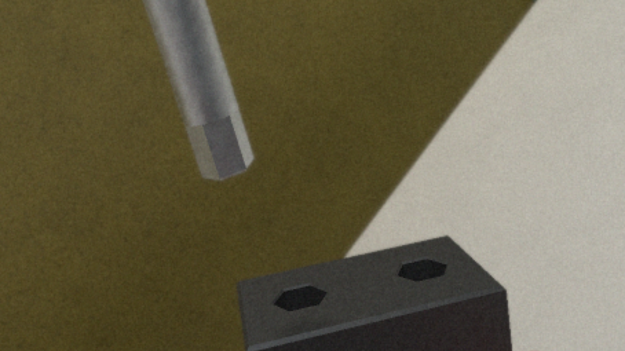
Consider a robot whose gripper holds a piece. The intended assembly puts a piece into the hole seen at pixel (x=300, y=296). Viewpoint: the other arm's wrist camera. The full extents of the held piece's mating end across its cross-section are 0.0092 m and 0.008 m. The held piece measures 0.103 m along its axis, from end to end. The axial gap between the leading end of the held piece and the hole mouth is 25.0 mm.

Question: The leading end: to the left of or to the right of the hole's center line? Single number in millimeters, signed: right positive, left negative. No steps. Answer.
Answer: -9

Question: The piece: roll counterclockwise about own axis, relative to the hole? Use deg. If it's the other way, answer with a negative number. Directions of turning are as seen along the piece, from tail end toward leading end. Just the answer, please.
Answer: 8

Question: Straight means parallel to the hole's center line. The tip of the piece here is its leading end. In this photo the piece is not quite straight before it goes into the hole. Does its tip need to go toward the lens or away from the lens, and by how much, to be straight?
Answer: Toward the lens, 4°

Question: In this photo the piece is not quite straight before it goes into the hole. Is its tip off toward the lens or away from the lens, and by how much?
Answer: Away from the lens, 4°

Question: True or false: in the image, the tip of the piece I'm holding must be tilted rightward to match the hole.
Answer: False

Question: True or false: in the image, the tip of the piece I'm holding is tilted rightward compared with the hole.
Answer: True
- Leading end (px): (229, 170)
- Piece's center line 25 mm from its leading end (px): (183, 28)
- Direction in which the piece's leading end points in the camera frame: [0.24, 0.94, 0.25]
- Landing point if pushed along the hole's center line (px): (252, 306)
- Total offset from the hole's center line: 9 mm
